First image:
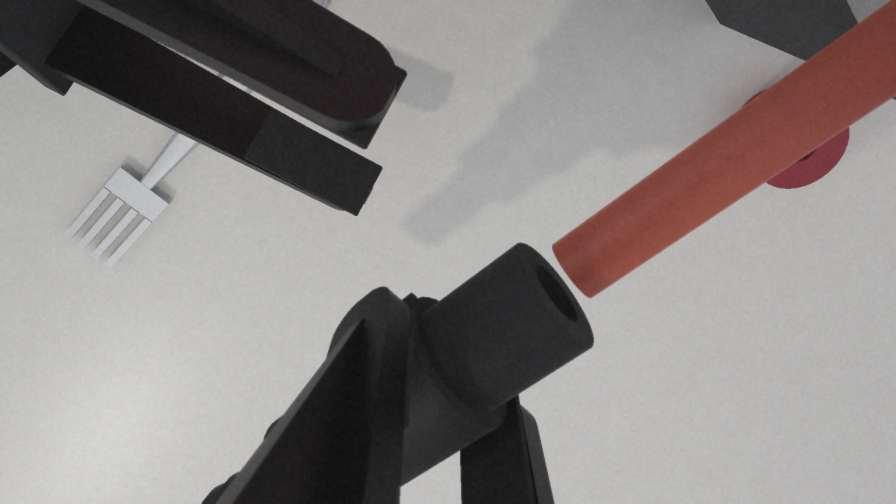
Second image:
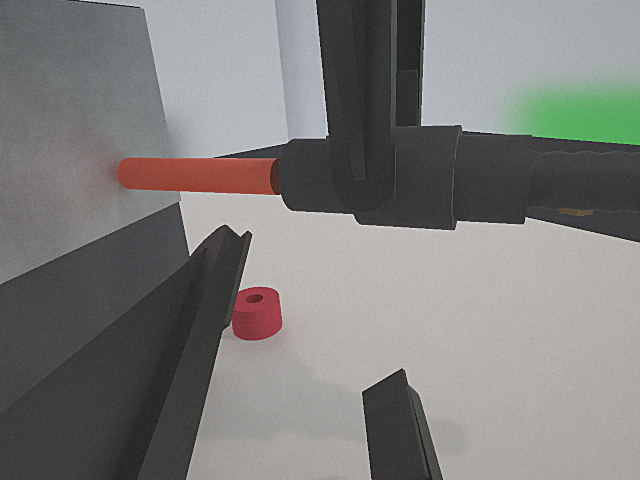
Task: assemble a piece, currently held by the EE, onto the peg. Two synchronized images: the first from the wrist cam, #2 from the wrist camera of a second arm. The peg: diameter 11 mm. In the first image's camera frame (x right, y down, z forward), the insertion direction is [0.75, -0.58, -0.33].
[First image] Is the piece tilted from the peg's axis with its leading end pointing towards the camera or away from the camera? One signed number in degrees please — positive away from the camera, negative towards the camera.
0
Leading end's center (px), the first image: (556, 292)
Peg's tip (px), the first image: (572, 270)
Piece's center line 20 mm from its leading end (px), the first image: (467, 354)
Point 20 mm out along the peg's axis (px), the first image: (480, 334)
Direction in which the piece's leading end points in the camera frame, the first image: [0.75, -0.58, -0.33]
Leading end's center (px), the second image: (294, 175)
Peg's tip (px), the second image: (278, 176)
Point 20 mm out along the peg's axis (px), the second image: (341, 178)
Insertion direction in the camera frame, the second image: [-0.93, -0.07, 0.37]
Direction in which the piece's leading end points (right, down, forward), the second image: [-0.93, -0.07, 0.37]
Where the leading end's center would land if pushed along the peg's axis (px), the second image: (281, 175)
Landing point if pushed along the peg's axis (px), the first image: (578, 277)
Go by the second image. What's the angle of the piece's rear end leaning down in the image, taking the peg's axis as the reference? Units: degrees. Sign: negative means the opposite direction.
0
